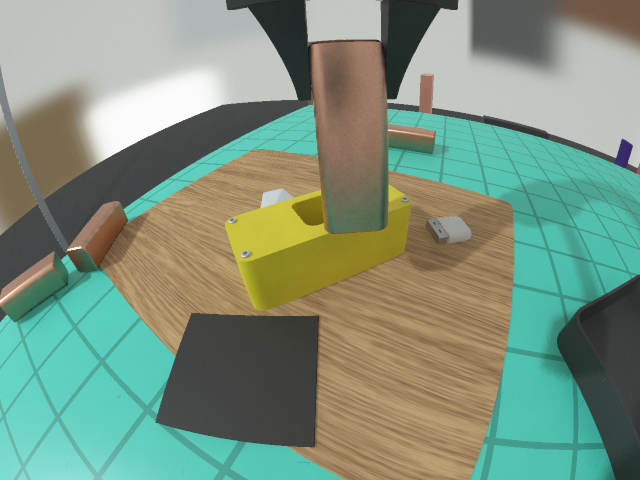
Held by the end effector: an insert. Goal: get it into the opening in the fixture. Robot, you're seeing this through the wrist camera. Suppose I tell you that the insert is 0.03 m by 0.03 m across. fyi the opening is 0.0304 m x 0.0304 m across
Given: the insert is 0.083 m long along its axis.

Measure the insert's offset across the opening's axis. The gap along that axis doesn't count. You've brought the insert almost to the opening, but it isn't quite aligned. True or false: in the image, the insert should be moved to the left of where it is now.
True

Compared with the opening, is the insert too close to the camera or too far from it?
Too close

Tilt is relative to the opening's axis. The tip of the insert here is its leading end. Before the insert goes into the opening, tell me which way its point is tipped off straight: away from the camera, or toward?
Toward

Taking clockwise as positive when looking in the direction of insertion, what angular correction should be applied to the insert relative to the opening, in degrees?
-26°

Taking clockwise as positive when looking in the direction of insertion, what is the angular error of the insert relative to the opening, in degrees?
26°

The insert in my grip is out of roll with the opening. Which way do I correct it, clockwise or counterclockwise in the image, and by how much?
Counterclockwise, by 26°.
